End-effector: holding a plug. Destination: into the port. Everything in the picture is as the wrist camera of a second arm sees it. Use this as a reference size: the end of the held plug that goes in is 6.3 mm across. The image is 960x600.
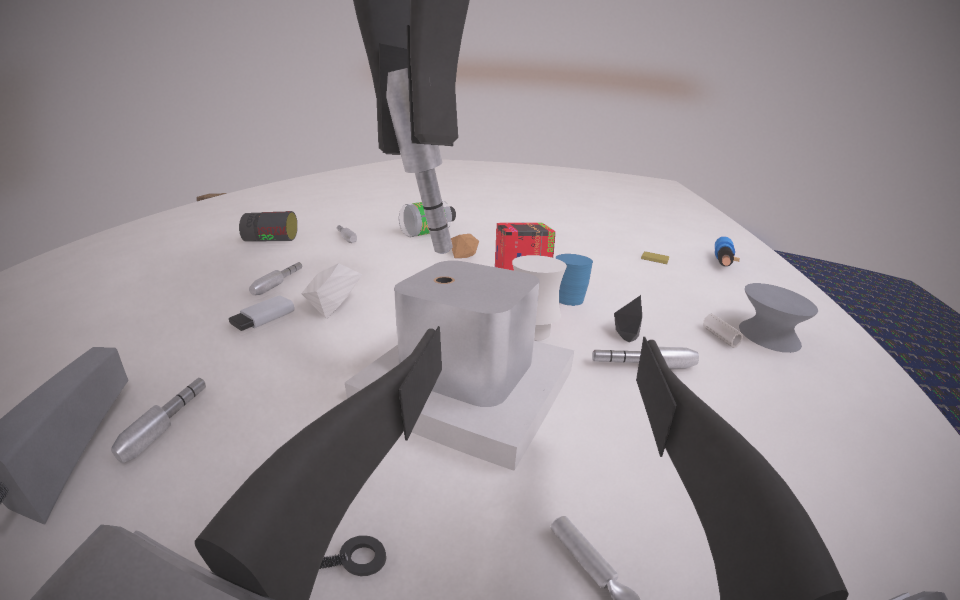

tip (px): [444, 250]
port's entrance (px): [444, 280]
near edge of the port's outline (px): [444, 283]
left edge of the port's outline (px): [435, 280]
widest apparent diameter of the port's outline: 17 px
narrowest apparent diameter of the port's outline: 6 px
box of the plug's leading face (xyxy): [437, 247, 450, 254]
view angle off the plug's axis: 64°
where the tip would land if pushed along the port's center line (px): [444, 307]

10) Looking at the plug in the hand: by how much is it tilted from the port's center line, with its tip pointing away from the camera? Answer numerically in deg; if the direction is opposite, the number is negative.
10

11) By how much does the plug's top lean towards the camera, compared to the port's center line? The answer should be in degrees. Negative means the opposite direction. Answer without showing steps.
10

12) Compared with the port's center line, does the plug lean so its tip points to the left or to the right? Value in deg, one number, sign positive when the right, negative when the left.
12

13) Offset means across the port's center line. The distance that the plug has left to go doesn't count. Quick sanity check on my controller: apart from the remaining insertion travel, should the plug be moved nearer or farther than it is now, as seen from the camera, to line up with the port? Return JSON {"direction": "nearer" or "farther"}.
{"direction": "farther"}

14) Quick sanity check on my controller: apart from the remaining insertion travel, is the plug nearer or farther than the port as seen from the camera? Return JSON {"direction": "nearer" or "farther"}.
{"direction": "nearer"}
